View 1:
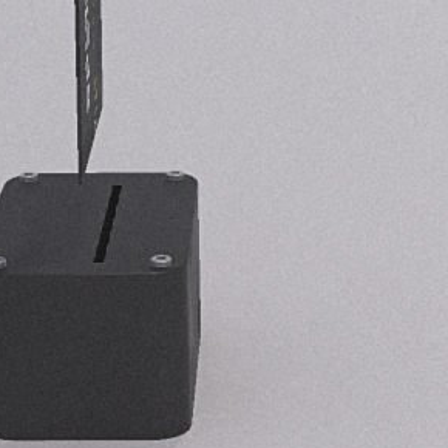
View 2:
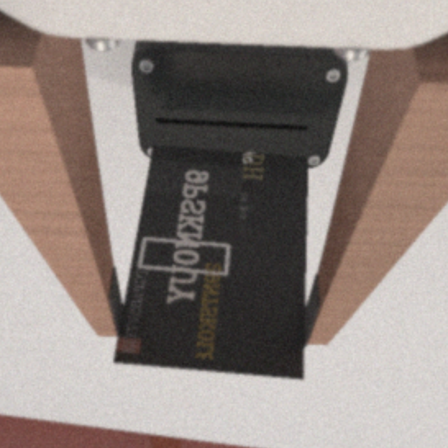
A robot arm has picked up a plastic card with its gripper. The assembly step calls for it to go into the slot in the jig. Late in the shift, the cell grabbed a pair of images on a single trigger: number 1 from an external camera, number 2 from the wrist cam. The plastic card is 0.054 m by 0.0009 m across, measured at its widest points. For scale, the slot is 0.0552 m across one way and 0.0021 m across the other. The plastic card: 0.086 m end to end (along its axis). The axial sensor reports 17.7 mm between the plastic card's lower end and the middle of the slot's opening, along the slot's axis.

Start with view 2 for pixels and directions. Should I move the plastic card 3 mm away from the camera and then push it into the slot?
Not yet. Swing the plastic card's tail end 2° right, pivoting on its tip. Then make that move, and guide it straight in.
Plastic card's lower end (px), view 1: (91, 143)
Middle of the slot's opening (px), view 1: (108, 221)
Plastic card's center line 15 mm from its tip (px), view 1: (90, 76)
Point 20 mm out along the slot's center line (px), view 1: (105, 132)
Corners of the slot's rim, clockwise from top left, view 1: (112, 185), (121, 185), (103, 261), (93, 261)
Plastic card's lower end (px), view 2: (230, 151)
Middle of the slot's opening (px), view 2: (231, 124)
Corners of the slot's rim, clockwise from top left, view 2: (156, 118), (306, 125), (305, 130), (156, 123)
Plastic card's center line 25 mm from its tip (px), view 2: (224, 206)
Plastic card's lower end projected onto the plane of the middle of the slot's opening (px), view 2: (232, 117)
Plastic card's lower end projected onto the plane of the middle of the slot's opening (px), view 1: (94, 221)
